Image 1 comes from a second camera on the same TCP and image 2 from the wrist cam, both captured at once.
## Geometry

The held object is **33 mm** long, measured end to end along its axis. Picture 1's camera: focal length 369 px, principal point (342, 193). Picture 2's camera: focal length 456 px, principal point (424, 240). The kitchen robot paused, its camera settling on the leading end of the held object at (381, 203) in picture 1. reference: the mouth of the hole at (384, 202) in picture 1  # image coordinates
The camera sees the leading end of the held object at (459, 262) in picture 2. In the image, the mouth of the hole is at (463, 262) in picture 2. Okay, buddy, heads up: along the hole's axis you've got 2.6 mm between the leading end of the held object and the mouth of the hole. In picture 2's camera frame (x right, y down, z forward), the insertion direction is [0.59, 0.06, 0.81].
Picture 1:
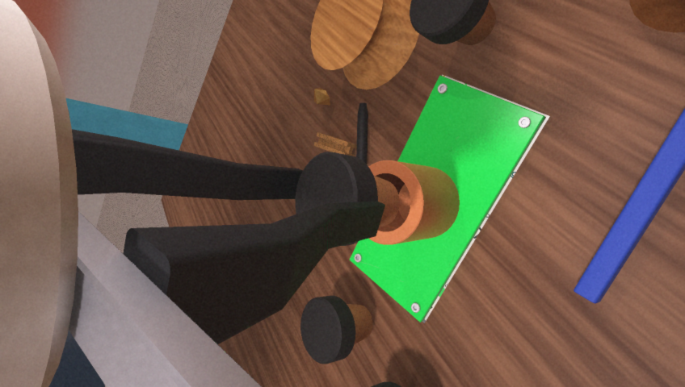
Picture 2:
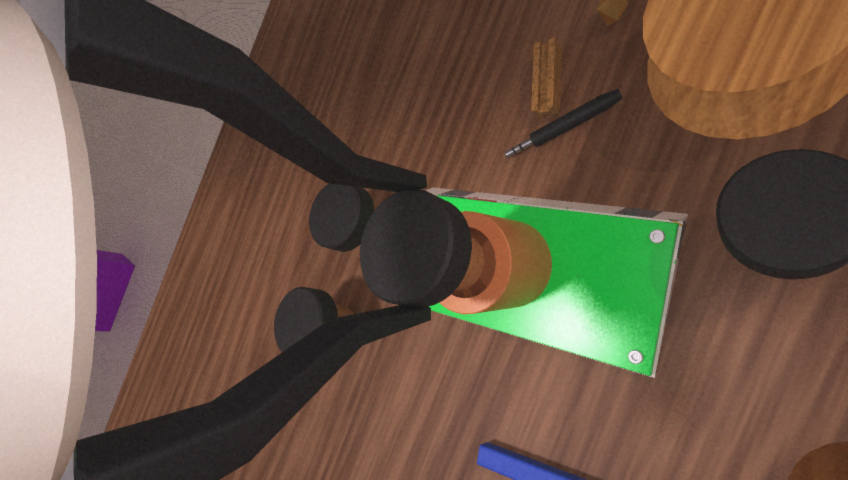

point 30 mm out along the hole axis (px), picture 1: (340, 202)
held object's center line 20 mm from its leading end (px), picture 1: (347, 200)
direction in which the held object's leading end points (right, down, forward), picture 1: [0.73, 0.07, 0.68]
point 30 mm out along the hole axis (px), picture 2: (412, 260)
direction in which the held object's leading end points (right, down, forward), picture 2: [0.58, 0.19, 0.79]
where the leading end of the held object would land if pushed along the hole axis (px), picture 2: (463, 262)
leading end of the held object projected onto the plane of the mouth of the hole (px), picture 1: (384, 203)

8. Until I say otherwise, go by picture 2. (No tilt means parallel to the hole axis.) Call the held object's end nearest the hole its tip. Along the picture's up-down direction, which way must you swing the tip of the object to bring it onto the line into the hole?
Upward

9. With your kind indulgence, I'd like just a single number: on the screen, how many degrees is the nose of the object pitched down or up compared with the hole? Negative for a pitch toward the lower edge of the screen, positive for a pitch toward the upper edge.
-8°
